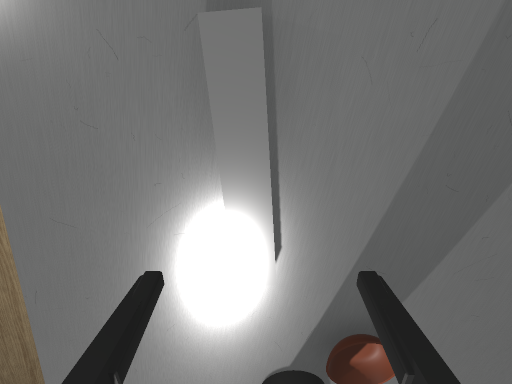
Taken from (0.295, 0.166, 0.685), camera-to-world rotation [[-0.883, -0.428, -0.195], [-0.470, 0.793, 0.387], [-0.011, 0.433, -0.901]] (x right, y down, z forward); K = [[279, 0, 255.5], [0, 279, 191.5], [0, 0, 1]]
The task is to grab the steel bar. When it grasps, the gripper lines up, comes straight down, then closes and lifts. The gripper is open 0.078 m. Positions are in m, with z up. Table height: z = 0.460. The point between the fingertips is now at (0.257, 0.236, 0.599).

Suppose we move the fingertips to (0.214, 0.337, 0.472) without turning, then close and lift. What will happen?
It swings in the fingers, since they grip too far from its center of mass.
